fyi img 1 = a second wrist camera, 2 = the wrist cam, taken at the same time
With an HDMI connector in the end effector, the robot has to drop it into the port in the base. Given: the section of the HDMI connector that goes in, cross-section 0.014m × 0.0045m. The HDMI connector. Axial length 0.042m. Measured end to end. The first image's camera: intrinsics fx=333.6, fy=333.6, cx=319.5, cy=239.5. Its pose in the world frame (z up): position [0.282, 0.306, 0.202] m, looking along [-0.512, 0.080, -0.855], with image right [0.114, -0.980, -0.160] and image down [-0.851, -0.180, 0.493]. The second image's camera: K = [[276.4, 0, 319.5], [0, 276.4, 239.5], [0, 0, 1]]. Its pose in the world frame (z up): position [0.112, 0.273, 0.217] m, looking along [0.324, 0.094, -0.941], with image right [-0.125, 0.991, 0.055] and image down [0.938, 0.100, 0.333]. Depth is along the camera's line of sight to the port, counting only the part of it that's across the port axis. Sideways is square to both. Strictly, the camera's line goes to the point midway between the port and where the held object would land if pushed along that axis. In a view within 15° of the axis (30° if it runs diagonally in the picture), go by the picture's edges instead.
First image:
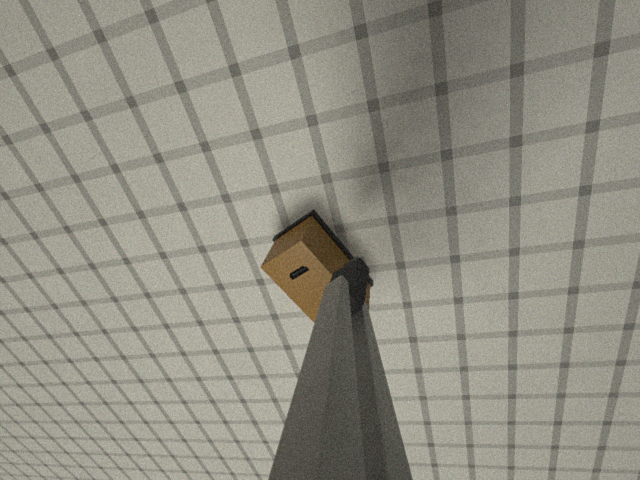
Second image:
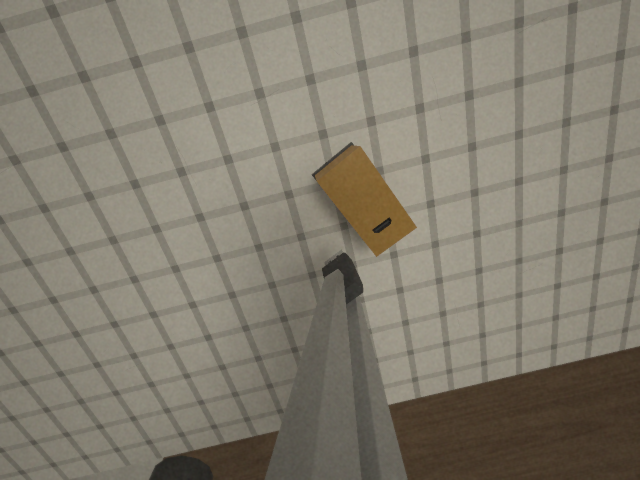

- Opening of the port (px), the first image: (298, 272)
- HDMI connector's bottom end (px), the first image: (353, 262)
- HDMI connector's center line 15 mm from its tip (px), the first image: (349, 277)
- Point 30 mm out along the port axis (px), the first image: (286, 304)
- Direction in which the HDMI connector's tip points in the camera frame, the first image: [0.21, -0.42, 0.88]
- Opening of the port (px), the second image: (382, 226)
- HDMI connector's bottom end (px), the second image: (334, 258)
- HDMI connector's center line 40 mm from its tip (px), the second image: (346, 293)
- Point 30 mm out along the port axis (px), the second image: (396, 240)
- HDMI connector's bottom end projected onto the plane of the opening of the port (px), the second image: (332, 251)
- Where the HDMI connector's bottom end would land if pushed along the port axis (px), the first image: (354, 251)

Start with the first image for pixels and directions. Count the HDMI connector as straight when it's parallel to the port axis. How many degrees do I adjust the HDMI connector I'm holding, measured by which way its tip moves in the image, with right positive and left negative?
-4°

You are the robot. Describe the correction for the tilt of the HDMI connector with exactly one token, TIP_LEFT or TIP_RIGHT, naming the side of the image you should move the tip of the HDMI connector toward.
TIP_LEFT

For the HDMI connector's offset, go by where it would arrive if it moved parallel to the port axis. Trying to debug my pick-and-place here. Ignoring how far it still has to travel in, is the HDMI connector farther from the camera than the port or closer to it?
Closer

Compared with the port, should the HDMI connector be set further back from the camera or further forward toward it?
Further back

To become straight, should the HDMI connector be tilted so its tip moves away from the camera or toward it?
It should be tilted so its tip moves toward the camera.

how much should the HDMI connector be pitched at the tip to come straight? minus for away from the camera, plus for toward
+3°

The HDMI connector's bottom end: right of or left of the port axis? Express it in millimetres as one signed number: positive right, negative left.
29.0

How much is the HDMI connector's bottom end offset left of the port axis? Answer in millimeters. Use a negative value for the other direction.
-29.0
